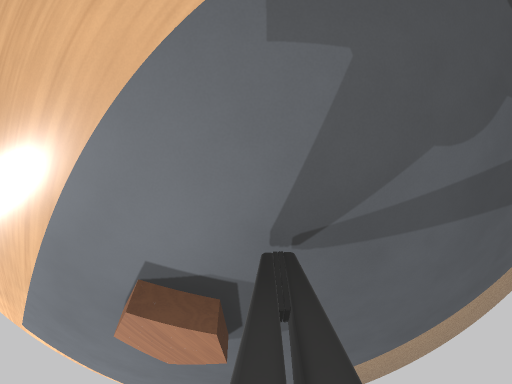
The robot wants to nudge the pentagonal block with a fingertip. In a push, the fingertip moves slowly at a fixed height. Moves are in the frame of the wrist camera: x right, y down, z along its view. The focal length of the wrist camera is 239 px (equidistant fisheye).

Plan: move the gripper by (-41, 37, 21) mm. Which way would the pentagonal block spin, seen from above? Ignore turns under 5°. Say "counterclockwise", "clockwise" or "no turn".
no turn

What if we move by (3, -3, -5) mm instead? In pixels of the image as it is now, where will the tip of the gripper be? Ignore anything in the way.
(286, 254)
